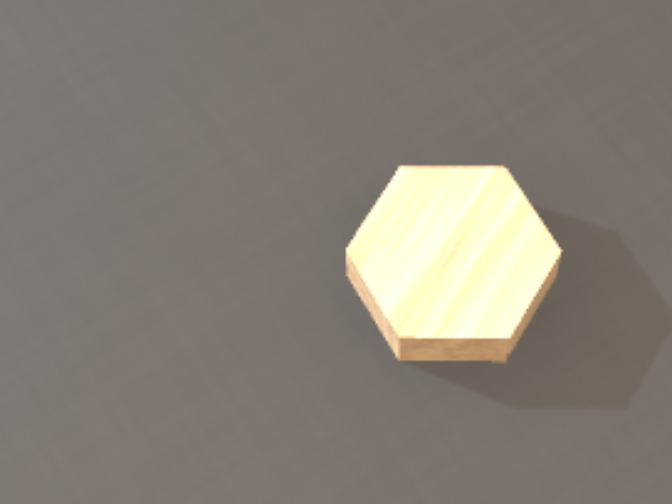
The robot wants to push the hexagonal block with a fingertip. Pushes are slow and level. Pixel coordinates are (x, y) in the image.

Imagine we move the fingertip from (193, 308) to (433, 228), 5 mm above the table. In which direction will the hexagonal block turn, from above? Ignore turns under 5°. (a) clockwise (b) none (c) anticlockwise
a
